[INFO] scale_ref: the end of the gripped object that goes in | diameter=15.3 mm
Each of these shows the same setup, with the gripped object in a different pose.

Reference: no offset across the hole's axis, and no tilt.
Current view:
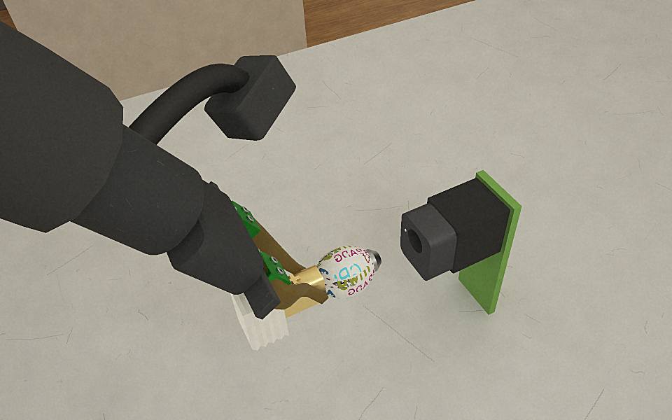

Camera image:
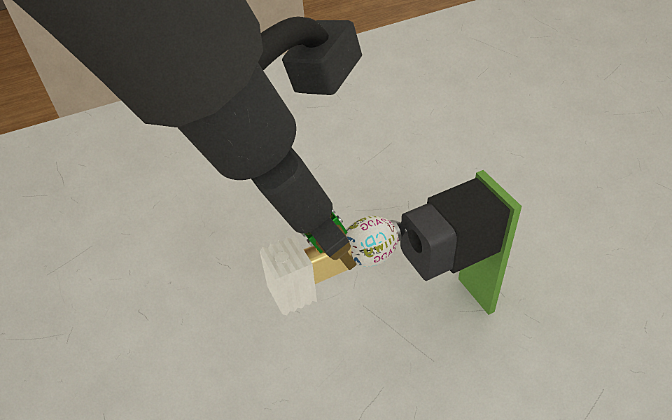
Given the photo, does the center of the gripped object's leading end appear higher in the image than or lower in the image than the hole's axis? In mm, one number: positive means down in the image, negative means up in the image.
-11.9
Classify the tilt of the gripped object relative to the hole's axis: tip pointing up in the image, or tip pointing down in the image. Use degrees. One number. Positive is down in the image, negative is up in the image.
0
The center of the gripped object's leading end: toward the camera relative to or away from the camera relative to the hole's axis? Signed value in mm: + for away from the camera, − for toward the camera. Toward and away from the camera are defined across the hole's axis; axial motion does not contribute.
7.4
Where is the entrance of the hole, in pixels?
(415, 241)
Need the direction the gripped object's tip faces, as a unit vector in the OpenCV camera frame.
[0.89, -0.36, 0.29]

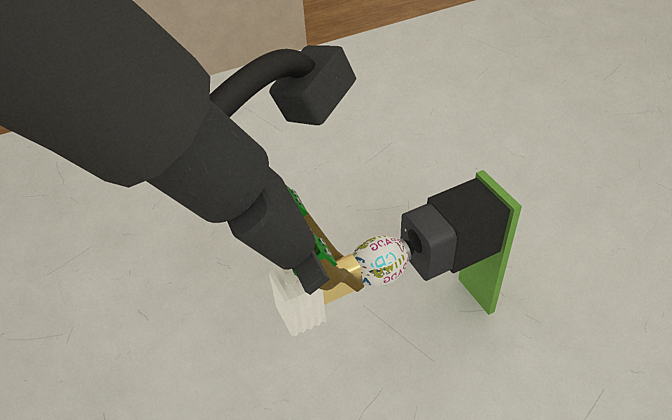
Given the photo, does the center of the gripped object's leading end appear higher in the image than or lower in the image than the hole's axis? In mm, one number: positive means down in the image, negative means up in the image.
2.4
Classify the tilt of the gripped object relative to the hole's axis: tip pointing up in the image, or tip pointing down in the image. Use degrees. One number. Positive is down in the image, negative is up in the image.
0
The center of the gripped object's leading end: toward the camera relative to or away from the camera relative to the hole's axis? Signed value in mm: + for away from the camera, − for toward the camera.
5.3
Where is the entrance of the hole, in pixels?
(415, 241)
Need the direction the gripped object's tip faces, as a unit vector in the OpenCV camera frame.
[0.89, -0.36, 0.29]

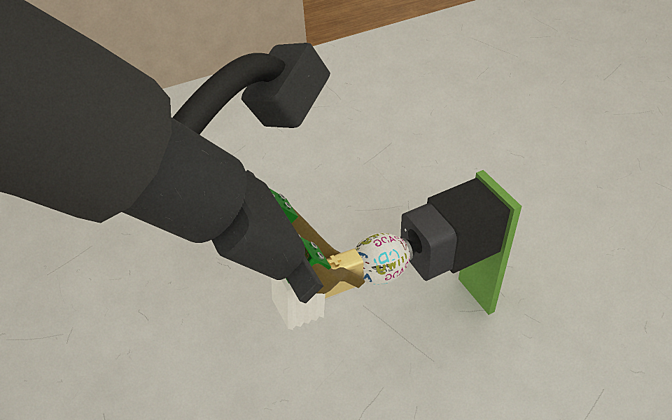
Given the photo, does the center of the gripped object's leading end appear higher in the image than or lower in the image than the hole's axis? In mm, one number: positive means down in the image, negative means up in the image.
2.8
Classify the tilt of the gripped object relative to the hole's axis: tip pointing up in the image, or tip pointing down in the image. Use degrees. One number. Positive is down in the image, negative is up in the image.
3
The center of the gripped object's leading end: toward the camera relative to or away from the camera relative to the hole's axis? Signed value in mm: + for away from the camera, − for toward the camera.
1.6
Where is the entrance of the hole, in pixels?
(415, 241)
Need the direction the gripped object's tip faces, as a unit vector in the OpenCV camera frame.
[0.89, -0.28, 0.37]

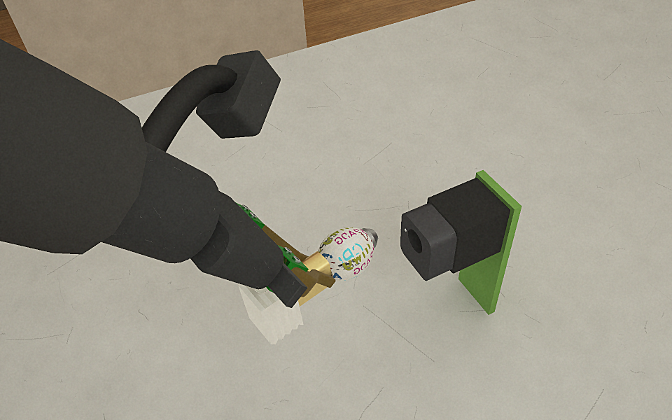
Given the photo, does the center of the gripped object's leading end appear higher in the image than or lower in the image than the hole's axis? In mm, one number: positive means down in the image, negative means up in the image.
-14.9
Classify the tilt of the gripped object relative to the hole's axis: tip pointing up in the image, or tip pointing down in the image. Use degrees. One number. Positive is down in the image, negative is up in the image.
-10
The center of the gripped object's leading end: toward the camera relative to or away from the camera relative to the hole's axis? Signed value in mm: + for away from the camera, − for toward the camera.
8.8
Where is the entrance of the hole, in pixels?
(415, 241)
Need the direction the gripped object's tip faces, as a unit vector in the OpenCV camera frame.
[0.78, -0.50, 0.38]
